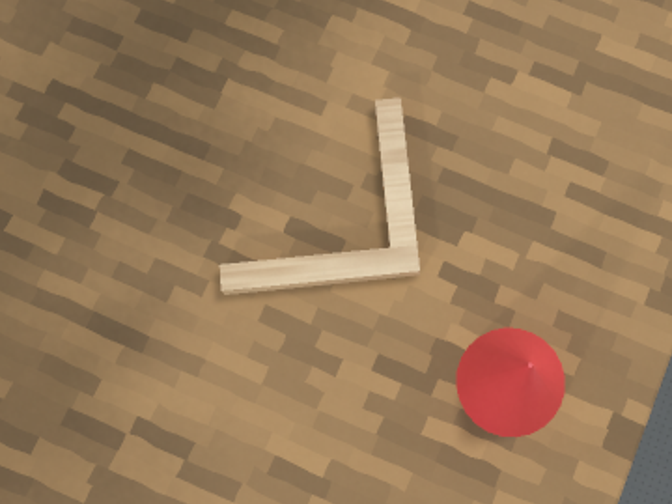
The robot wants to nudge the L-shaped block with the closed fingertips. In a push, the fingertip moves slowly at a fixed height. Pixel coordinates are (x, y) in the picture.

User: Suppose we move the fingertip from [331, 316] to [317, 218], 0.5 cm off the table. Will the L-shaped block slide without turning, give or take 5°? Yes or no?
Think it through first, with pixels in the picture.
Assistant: In the picture, it goes mostly up.
The center of mass is at [354, 226].
The push's line passes left of the center of mass.
Pushing up, left of the center of mass, turns it clockwise.
Answer: No
